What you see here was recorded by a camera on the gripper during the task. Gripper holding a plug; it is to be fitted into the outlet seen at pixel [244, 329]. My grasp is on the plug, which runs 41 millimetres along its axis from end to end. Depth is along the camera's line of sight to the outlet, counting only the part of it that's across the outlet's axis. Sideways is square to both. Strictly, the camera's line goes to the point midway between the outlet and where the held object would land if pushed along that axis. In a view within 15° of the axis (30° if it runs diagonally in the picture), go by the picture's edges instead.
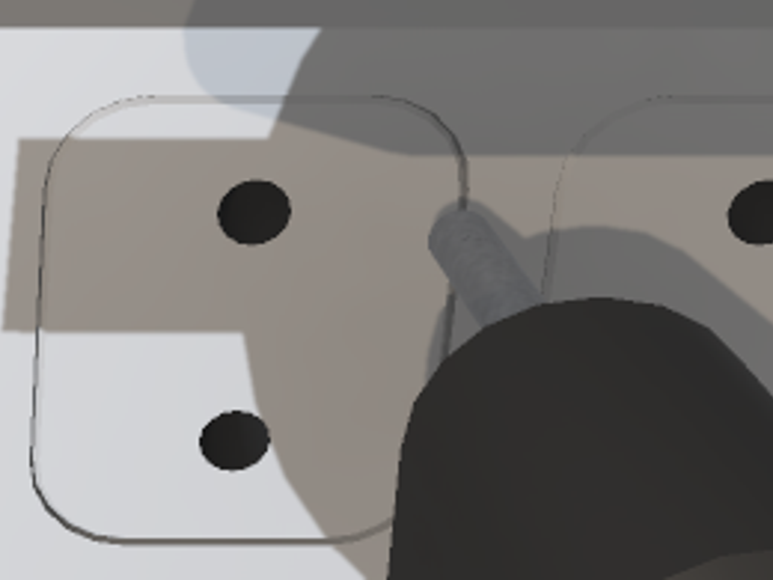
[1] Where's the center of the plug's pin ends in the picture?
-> (444, 357)
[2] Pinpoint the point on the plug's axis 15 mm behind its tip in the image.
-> (534, 504)
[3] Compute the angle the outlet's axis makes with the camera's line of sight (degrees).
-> 38
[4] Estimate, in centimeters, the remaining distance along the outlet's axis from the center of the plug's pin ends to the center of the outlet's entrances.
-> 0.45 cm
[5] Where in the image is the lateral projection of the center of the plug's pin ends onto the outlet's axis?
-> (261, 368)
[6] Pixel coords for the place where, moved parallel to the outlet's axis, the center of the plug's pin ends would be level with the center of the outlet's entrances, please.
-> (420, 318)
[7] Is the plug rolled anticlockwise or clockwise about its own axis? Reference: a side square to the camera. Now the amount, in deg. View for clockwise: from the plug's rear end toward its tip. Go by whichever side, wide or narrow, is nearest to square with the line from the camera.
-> 32° clockwise
